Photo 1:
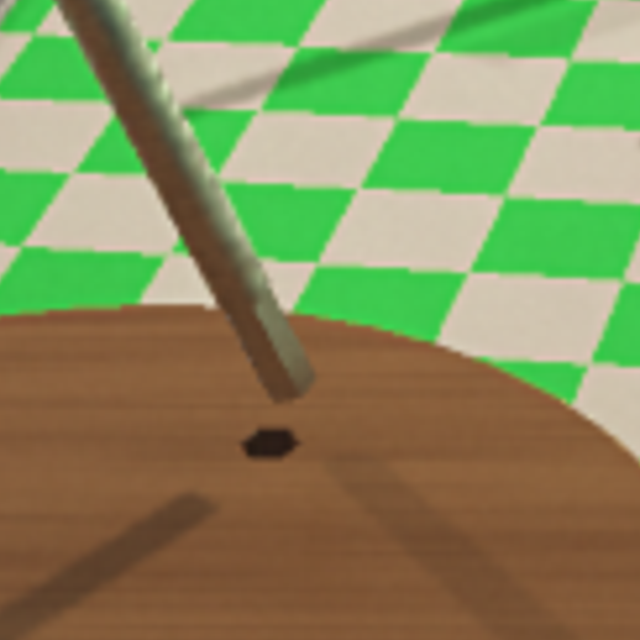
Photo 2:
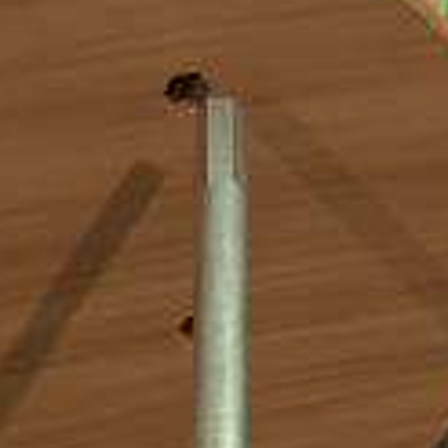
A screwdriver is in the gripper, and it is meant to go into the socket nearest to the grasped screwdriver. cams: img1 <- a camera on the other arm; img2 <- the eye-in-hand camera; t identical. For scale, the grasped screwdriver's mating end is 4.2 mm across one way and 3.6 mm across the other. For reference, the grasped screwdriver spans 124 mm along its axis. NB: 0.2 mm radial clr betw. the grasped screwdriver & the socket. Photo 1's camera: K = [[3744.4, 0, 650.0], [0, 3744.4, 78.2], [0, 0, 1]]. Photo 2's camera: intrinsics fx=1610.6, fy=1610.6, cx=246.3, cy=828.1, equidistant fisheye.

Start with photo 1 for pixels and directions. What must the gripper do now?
Tilt the screwdriver's rear end 16° to the right and 12° further from the camera, pivoting on its leading end. Shift the screwdriver 2.1 mm to the left. Then slide it straight in.
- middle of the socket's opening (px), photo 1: (269, 443)
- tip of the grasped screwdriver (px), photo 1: (292, 385)
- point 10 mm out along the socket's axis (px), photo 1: (256, 326)
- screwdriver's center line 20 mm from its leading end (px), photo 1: (191, 194)
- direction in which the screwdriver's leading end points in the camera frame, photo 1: [0.29, 0.72, 0.63]
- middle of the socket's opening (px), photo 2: (186, 93)
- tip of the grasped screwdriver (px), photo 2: (220, 109)
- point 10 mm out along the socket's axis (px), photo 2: (211, 152)
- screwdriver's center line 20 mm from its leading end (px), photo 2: (219, 290)
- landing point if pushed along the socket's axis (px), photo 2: (208, 83)
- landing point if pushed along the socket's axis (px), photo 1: (297, 437)
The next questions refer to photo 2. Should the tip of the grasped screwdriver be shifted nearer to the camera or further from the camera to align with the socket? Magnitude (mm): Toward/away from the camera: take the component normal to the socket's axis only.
0.1 mm further
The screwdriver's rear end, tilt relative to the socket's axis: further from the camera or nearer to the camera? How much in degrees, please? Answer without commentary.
10° further
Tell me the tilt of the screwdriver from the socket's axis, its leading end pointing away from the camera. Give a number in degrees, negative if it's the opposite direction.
-10
